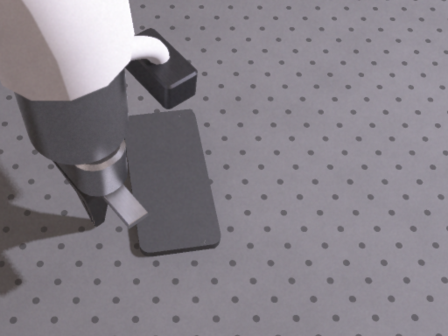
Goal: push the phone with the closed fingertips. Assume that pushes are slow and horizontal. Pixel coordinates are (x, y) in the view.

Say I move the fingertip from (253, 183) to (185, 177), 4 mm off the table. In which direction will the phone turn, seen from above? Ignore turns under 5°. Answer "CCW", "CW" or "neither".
neither
